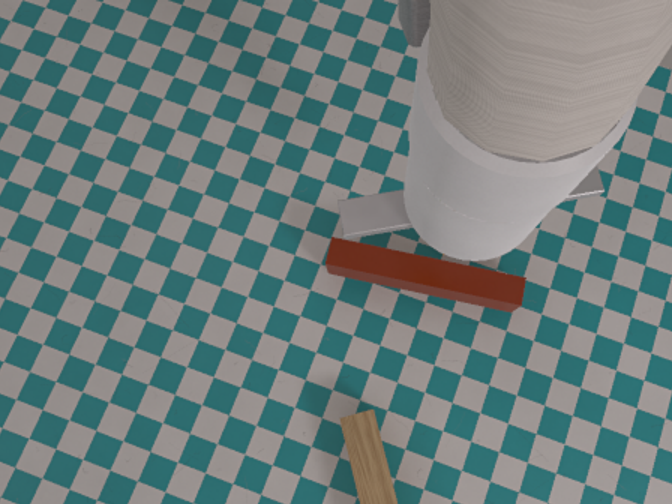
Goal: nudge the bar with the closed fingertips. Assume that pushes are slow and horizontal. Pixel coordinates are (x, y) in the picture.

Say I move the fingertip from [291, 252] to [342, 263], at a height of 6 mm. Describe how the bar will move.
It slides along with almost no turn.
